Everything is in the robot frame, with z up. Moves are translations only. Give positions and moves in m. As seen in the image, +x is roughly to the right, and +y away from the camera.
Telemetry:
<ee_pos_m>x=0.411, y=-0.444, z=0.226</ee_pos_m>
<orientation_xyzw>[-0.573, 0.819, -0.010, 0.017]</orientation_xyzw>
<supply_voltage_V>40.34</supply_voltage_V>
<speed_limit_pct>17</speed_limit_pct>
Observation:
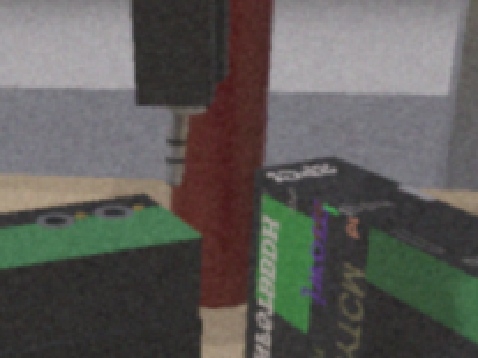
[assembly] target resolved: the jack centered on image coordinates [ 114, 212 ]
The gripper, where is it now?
x=0.411, y=-0.444, z=0.226

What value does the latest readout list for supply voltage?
40.34 V

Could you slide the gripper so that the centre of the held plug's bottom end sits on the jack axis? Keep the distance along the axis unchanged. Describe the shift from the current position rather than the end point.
x=-0.010, y=0.003, z=0.000
